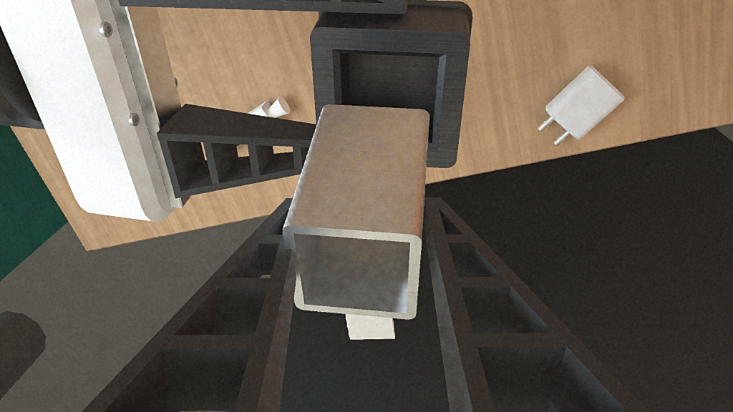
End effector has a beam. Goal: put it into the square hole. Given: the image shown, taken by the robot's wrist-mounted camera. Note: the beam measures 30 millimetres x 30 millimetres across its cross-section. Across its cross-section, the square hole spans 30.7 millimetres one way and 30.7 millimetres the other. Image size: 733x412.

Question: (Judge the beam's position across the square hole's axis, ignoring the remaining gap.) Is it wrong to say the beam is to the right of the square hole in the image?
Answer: Yes
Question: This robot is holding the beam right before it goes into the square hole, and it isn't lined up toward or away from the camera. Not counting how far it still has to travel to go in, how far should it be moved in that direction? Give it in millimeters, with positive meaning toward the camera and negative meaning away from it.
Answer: +4 mm
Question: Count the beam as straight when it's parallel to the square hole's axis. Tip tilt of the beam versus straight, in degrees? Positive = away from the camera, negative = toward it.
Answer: -4°
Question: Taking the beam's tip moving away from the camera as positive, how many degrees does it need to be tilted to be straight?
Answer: 4°
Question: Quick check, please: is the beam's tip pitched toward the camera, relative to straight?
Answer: Yes
